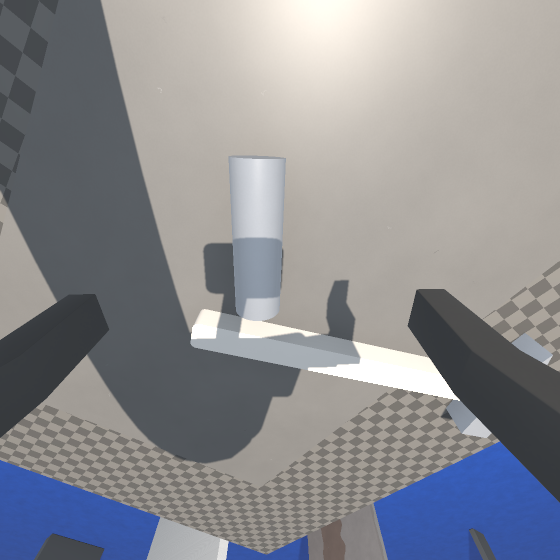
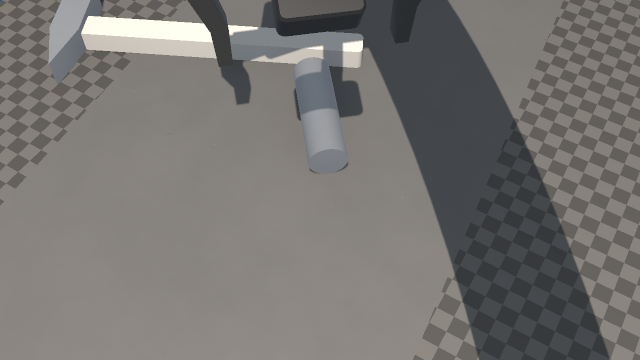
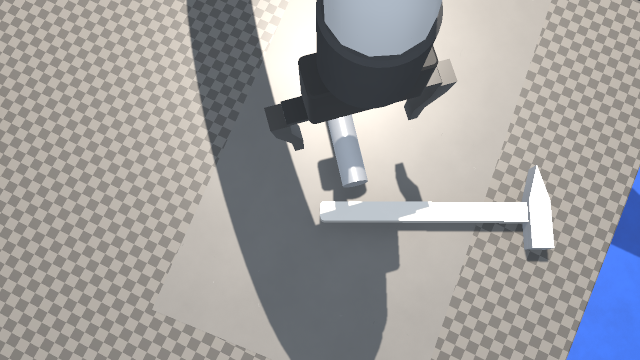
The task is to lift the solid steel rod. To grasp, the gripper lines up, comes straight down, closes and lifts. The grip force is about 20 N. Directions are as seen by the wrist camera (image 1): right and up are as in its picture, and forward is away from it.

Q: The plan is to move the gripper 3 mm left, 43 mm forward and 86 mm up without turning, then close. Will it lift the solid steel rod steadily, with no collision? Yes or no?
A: No

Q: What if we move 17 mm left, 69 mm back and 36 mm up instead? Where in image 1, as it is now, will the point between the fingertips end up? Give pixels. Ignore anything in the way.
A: (10, 9)

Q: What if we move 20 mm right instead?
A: (312, 310)

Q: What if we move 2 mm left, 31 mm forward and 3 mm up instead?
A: (256, 297)

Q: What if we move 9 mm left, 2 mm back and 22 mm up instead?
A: (228, 247)

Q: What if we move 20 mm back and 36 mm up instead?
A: (249, 189)

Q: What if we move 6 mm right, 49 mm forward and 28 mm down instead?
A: (274, 352)

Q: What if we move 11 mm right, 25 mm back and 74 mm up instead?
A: (290, 35)

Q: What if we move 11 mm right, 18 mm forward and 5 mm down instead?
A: (285, 316)
